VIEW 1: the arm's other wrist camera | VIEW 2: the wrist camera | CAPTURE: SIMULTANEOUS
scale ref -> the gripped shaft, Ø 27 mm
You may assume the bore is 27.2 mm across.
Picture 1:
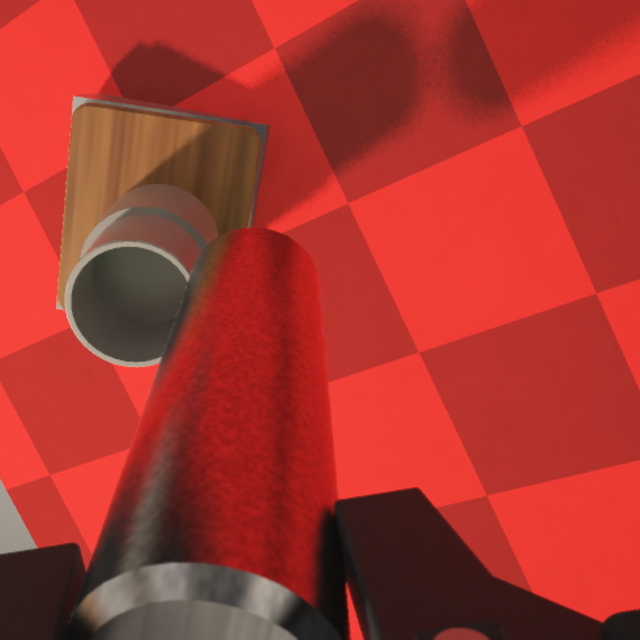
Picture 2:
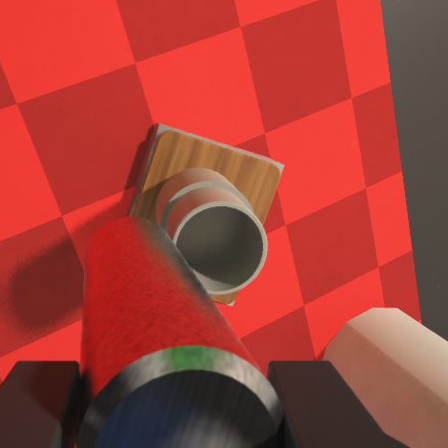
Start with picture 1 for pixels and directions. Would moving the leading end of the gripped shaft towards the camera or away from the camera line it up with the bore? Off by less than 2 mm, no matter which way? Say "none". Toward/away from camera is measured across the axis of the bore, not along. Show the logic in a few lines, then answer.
Picture 1: tip at (254, 284), bore at (132, 305)
Picture 2: tip at (130, 259), bore at (219, 249)
Let g be the gap along the axis, d the offset away from picture 1's camera, and s the offset to the right in picture 1
s ≈ 24.9 mm
In picture 1 it looks -14.1 mm out along the axis: 0.4 g + 0.9 d - 0.19 s = -14.1
In picture 2 it looks -9.9 mm out along the axis: 0.37 g - 0.6 d - 0.71 s = -9.9
Solving: g = 2.4 mm, d = -11.5 mm
So: Away
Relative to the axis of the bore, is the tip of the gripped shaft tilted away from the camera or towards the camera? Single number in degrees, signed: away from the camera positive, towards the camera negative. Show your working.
If it were straight, the gripped shaft would be seen about 20° from end-on
It's seen about 25° from end-on
Its back end leans 25 - 20 = 5° away from the camera, so its tip points towards the camera
So: -5
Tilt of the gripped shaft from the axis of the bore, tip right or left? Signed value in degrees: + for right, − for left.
3
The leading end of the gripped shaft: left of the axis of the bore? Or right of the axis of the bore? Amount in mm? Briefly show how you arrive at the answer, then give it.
Tip at (254, 284), bore at (132, 305)
Gap along the axis ≈ 2.6 mm
Pushed straight in, it lands at (254, 280)
Its miss has a component of 114.6 px right
Scale that way ≈ 4.61 px/mm
Offset = 114.6 / 4.61 = 24.9 mm
So: 24.9 mm right
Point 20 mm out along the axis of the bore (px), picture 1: (115, 344)
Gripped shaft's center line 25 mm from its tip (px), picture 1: (247, 343)
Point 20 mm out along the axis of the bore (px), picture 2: (233, 273)
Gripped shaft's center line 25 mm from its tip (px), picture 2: (138, 287)
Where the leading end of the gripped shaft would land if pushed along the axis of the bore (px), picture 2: (130, 256)
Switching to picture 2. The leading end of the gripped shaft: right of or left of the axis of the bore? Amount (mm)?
26.9 mm left
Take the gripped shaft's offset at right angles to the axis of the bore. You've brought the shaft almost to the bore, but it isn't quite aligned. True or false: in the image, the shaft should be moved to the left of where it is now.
False
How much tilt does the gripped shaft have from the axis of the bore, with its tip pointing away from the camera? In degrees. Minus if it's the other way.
3
